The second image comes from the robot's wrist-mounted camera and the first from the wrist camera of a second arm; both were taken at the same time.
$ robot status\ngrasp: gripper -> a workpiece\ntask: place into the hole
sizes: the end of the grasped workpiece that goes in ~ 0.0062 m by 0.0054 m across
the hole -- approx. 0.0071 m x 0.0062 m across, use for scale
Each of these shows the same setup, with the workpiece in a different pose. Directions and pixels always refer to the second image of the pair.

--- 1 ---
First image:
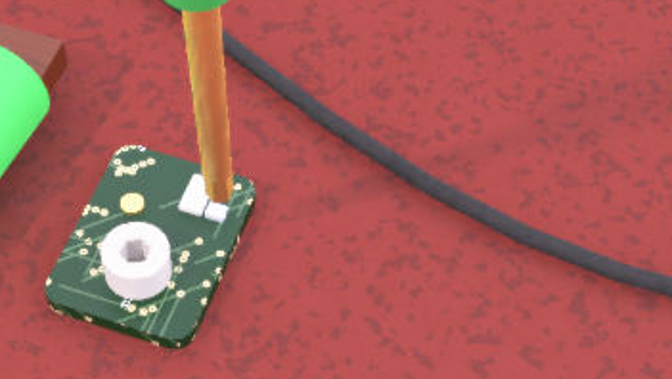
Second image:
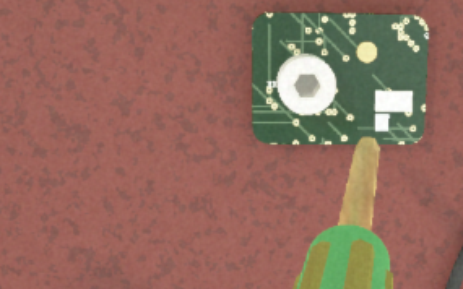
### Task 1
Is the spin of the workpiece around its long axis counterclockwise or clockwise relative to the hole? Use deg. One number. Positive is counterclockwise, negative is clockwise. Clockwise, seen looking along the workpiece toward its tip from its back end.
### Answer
-0.5
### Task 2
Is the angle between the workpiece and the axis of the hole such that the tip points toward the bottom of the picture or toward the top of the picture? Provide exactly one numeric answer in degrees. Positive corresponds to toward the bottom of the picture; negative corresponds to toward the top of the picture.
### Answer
-2.9
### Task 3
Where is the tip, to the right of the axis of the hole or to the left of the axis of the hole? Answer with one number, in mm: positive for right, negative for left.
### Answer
15.0
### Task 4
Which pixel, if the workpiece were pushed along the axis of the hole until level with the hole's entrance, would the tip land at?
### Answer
(363, 140)

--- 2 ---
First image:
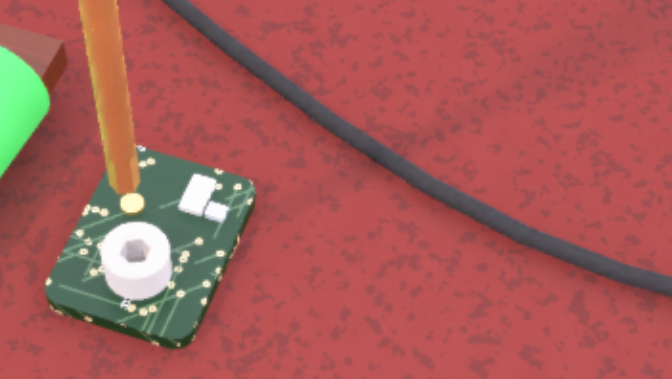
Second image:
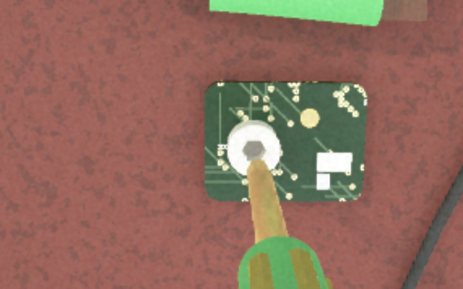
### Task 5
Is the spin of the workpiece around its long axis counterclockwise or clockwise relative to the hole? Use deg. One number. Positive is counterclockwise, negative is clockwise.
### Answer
0.0
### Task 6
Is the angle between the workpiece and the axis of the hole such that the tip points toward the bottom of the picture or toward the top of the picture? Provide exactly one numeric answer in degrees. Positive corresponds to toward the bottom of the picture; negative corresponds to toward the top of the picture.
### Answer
0.0
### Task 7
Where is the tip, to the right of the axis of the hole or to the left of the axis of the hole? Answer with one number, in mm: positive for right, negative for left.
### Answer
0.0
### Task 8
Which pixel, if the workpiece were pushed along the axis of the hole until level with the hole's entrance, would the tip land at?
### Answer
(254, 151)

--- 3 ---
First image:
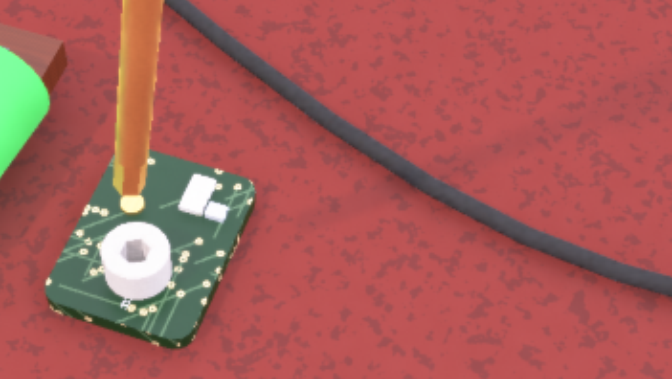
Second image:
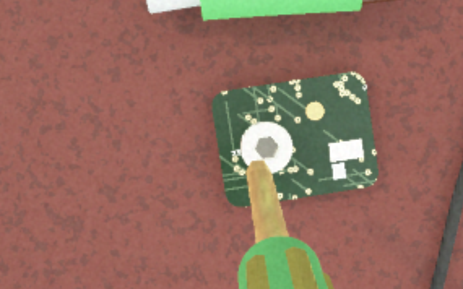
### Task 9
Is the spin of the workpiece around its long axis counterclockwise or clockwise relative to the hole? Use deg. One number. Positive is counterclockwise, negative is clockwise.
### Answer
-3.6
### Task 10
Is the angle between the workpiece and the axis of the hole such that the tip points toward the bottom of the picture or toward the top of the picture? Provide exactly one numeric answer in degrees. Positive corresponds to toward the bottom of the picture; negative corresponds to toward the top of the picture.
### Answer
-9.3
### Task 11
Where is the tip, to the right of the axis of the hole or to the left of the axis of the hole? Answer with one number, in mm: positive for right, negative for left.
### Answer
-4.0
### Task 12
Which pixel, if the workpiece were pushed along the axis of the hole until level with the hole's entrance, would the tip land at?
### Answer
(253, 162)
